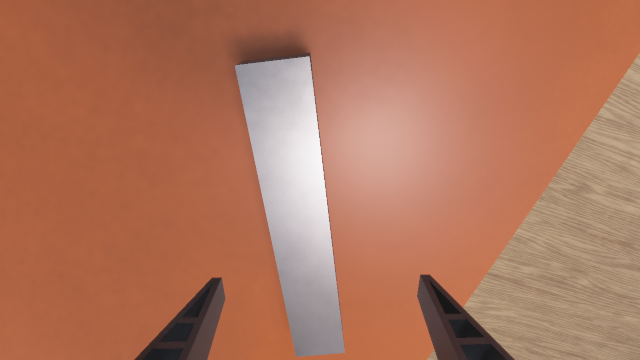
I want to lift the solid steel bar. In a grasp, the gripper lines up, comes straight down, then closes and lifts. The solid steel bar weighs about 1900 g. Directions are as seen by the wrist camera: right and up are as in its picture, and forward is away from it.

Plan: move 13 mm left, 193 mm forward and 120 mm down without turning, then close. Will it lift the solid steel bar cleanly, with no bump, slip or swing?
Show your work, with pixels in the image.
Open fingertips: [270, 352] and [342, 351]
Their height above the table: 11 mm
Way in: clear.
Between the pads: nothing. They close 9 mm to the side of it.
Answer: No.

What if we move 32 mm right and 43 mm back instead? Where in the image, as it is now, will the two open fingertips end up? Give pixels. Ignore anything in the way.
[319, 354] and [634, 350]

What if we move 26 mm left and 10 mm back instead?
[129, 298] and [344, 296]
